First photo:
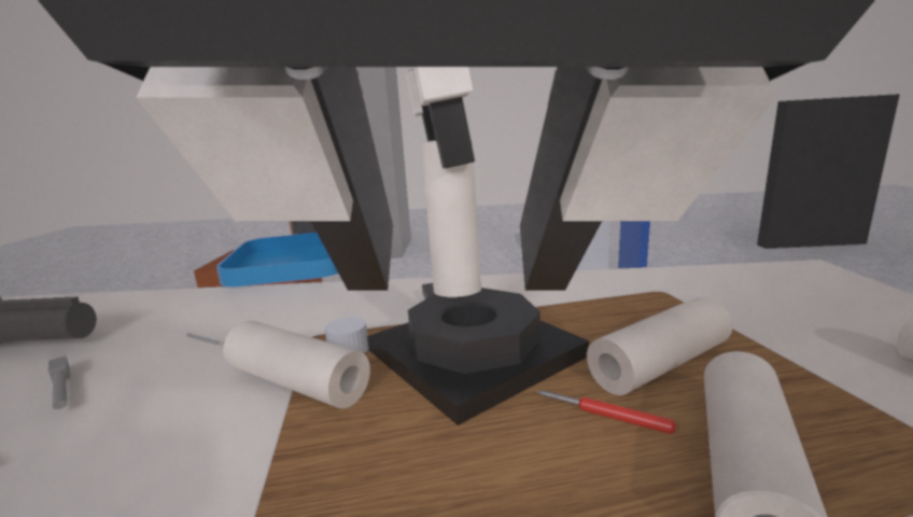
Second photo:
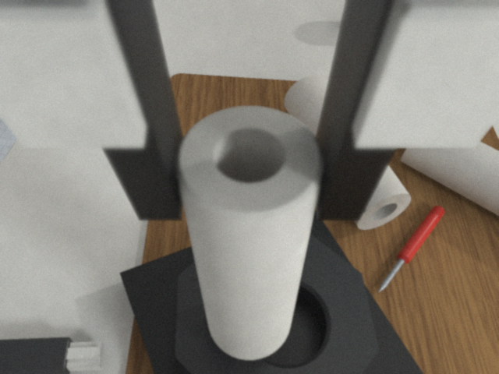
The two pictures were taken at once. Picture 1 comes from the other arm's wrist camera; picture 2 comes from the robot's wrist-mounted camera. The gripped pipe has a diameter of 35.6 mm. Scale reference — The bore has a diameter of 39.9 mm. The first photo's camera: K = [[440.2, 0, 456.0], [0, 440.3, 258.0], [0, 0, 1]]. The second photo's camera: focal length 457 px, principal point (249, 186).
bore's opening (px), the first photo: (468, 313)
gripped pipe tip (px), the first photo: (457, 289)
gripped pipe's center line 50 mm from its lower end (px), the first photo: (452, 223)
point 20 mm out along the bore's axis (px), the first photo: (467, 287)
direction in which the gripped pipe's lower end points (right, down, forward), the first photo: [0.07, 0.98, 0.20]
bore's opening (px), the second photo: (284, 319)
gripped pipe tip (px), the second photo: (249, 317)
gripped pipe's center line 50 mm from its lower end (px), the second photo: (249, 264)
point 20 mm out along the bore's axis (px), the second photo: (291, 302)
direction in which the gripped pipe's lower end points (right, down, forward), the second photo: [0.00, 0.59, 0.80]
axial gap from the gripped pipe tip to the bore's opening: 12.6 mm
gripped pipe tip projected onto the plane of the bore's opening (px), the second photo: (247, 327)
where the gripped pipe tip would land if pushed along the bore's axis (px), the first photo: (458, 305)
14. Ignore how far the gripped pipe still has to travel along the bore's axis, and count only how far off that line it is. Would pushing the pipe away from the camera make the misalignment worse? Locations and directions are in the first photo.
Yes
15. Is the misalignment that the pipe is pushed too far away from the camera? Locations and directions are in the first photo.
Yes
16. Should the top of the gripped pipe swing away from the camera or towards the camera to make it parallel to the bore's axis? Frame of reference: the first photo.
towards
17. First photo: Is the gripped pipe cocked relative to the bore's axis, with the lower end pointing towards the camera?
yes
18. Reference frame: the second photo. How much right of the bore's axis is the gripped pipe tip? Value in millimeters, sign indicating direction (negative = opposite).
-15.0
